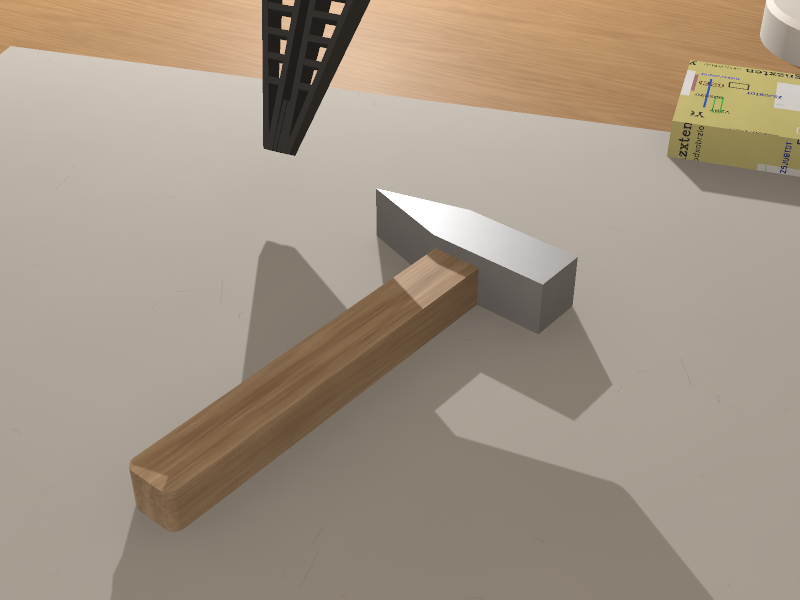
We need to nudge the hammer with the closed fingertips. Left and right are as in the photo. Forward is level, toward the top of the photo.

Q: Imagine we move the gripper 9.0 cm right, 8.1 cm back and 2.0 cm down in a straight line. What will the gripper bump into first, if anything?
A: The hammer
